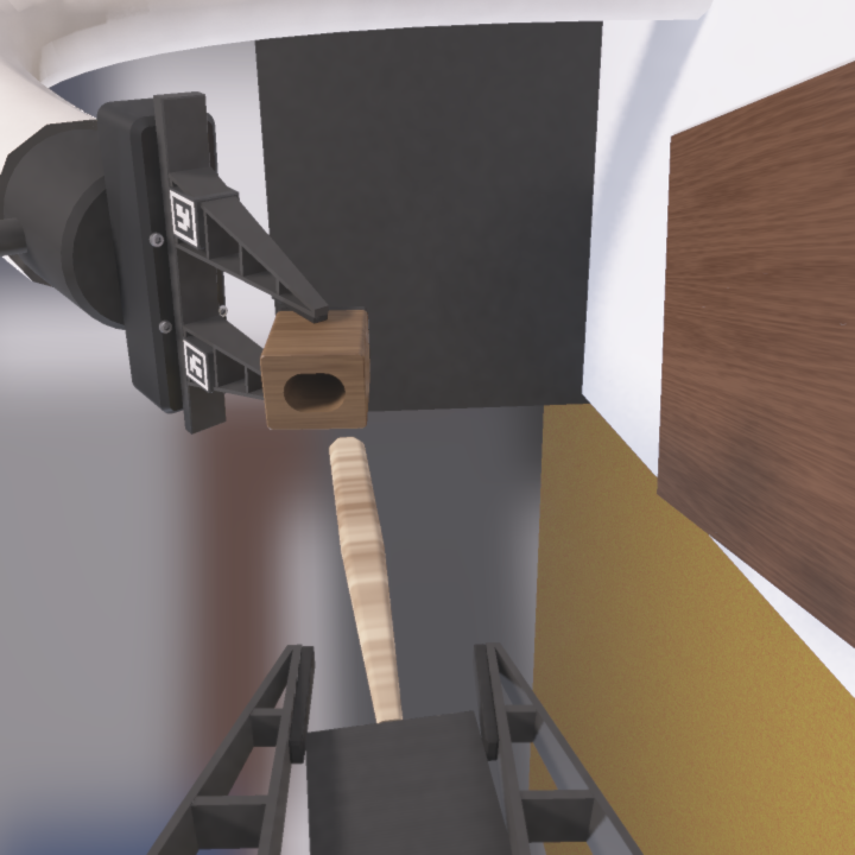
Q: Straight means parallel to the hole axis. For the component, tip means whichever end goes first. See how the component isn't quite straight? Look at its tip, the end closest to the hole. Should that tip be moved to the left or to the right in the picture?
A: Right
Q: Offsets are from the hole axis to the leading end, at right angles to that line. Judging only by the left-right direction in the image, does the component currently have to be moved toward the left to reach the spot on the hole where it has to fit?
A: Yes
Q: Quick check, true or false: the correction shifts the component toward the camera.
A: True
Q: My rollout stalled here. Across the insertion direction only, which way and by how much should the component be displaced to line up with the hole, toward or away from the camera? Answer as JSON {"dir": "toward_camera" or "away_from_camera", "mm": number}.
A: {"dir": "toward_camera", "mm": 9}
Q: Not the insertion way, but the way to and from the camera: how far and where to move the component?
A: 9 mm closer to the camera
